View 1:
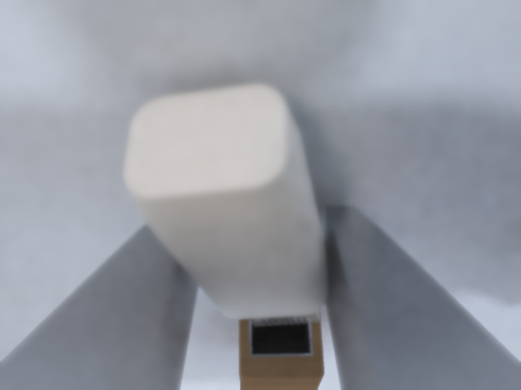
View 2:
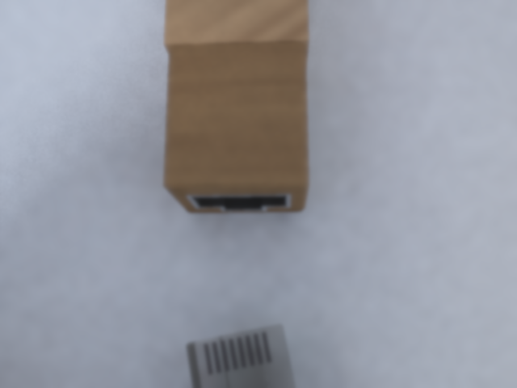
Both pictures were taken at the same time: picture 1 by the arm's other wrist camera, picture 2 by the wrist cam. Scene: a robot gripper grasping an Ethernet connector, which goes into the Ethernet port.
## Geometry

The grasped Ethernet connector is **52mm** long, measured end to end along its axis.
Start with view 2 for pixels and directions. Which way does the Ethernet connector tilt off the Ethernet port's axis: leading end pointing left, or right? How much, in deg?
left, 11 degrees
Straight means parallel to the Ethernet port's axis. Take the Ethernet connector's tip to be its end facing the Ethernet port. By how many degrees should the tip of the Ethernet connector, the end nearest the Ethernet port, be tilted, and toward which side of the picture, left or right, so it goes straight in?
11° to the right
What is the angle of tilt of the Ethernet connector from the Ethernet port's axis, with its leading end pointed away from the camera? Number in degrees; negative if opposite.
2
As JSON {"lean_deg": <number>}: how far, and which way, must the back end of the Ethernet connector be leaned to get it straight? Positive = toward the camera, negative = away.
{"lean_deg": -2}
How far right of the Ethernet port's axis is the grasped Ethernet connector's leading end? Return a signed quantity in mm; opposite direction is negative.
-0.5
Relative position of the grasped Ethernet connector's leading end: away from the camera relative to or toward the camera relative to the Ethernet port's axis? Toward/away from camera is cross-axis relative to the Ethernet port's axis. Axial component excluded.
away
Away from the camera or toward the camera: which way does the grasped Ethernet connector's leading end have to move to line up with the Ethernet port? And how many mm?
toward, 0.8 mm
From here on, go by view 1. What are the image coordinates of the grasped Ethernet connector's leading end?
(286, 306)
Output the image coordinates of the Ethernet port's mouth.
(280, 337)
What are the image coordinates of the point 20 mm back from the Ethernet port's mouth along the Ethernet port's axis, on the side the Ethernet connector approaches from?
(284, 304)
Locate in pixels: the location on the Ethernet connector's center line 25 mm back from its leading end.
(259, 250)
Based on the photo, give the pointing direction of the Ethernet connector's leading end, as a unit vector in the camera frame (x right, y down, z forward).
[0.19, 0.49, 0.85]
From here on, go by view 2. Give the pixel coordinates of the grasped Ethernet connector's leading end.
(236, 333)
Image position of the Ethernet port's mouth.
(240, 201)
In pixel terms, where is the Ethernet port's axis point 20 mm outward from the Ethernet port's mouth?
(239, 363)
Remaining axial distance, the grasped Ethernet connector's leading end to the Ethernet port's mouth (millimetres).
16.5 mm
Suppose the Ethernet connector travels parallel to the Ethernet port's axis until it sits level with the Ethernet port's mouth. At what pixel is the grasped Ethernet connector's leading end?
(237, 202)
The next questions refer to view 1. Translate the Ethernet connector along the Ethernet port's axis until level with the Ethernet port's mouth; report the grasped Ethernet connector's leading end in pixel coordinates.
(283, 333)
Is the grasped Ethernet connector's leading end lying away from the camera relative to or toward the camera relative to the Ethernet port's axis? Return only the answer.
away
